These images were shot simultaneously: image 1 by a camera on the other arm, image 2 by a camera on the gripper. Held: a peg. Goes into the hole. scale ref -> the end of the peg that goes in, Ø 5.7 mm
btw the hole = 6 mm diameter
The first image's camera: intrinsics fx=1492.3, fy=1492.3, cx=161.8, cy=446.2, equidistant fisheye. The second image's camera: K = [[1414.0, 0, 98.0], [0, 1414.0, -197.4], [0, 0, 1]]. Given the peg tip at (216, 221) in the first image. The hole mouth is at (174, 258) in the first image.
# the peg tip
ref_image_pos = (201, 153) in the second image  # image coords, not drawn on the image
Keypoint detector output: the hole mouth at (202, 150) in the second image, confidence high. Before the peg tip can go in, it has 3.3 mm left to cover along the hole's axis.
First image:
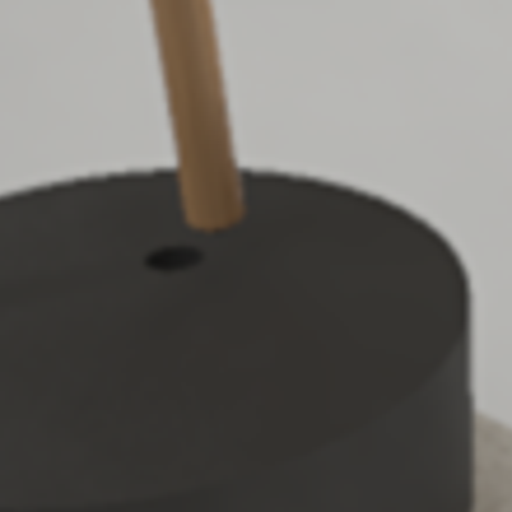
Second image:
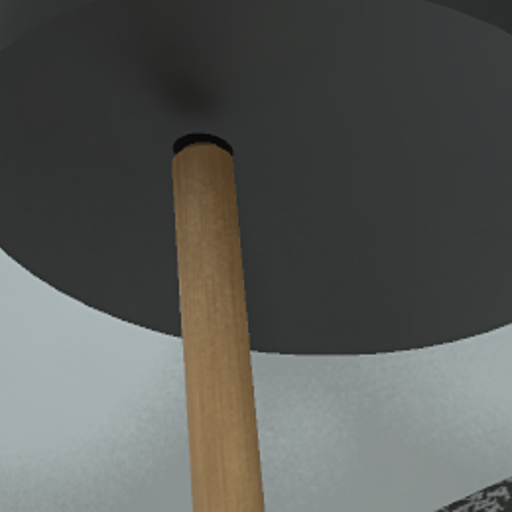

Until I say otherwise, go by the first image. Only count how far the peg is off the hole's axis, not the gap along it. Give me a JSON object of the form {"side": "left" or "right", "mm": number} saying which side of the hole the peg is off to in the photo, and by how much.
{"side": "right", "mm": 4.6}
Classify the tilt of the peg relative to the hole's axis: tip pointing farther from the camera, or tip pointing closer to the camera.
Farther
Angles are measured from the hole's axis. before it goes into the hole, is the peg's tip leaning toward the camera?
no
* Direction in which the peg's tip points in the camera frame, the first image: [0.15, 0.75, 0.64]
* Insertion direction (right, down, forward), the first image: [0.12, 0.84, 0.53]
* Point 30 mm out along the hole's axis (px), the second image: (178, 459)
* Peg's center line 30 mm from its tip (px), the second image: (226, 487)
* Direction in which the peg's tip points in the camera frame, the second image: [-0.02, -0.72, 0.70]
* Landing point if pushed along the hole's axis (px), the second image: (203, 123)
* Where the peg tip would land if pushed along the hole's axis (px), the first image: (219, 251)
